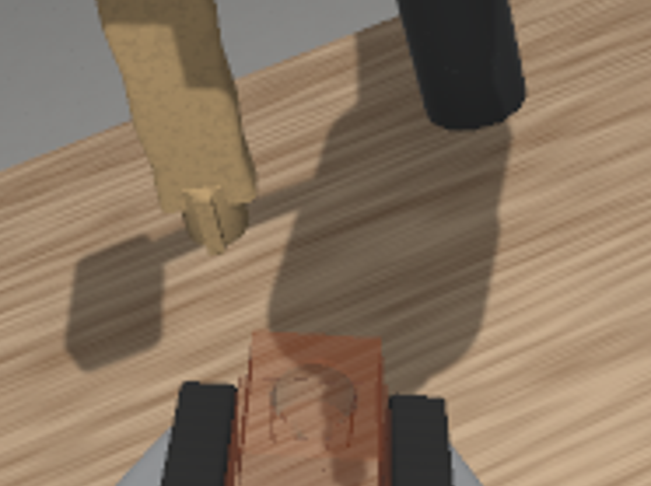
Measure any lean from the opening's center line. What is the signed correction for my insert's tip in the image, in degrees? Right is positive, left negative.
-10.6°
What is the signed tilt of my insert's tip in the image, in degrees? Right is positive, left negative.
10.6°
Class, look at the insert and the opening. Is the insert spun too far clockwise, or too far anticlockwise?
anticlockwise
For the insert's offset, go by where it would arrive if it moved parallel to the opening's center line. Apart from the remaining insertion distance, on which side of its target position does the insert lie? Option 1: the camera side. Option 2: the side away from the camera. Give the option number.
2
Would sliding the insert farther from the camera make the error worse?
Yes
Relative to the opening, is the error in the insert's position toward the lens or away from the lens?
Away from the lens
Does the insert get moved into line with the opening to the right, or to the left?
right
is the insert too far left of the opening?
yes
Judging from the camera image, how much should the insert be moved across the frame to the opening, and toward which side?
11 mm toward the right
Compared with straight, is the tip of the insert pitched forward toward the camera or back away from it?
The tip is pitched back away from the camera.
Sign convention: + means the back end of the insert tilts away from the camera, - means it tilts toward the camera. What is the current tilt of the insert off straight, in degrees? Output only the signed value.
-6.4
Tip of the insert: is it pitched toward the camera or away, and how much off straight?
Away, 6.4°
